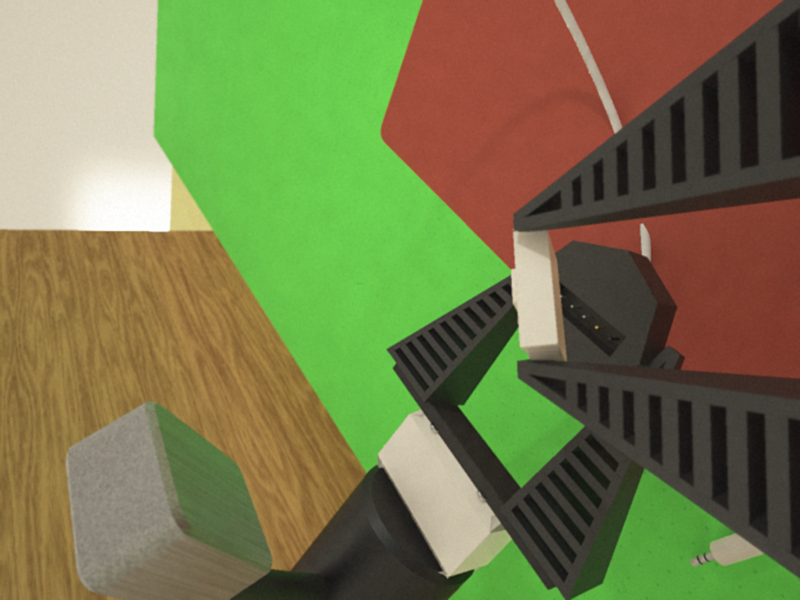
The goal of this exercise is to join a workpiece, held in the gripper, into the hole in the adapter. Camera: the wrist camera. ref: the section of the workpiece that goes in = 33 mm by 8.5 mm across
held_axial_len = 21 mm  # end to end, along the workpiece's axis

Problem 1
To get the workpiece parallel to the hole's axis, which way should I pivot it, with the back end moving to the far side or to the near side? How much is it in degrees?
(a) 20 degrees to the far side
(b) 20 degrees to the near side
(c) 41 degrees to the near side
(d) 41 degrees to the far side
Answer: a

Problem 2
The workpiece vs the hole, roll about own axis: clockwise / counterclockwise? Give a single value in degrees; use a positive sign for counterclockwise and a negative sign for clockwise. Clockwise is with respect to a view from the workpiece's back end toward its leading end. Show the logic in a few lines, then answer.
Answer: Across its leading end, its midline runs from (532, 314) to (561, 310)
Matched to the hole, that would run from (535, 322) to (557, 302)
So it's rolled about 39° clockwise
Final answer: -39

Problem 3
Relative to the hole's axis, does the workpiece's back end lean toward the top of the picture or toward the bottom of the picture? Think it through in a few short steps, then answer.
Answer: Leading end at (546, 312)
20 mm back along its center line: (534, 283)
If it were straight, that would be at (504, 307)
The difference has a component of 27.2 px toward the top of the picture
At about 3.82 px/mm, that's 27.2 / 3.82 = 7.1 mm
Its back end leans asin(7.1 / 20) = 21° that way, so its leading end points toward the bottom of the picture
Final answer: Up

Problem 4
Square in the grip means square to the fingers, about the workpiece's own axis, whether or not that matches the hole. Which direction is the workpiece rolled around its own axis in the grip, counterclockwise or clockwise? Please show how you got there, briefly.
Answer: Across its leading end, its midline runs from (532, 314) to (561, 310)
Square in the fingers, that would run from (532, 312) to (562, 312)
So it's rolled about 7° counterclockwise
Final answer: Counterclockwise

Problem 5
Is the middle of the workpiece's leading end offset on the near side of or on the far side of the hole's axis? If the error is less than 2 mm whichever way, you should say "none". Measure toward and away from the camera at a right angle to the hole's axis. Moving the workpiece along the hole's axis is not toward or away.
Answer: Near side

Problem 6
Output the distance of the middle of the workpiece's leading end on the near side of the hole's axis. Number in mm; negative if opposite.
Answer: 8.7

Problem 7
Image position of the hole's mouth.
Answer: (581, 316)

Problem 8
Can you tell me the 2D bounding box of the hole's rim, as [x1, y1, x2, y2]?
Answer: [543, 279, 626, 357]

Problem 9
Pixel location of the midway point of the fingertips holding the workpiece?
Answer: (523, 295)

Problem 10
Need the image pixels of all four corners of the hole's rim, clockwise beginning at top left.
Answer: (556, 279), (626, 337), (609, 357), (543, 298)

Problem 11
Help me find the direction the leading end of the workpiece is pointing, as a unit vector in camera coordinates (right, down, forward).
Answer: [0.40, 0.40, 0.82]

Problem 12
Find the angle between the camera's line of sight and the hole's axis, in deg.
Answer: 29 degrees

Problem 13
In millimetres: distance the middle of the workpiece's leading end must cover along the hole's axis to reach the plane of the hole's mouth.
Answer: 35.5 mm

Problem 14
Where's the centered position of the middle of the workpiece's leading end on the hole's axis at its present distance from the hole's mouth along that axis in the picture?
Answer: (522, 308)

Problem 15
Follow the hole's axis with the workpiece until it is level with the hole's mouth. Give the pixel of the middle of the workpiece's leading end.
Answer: (605, 319)
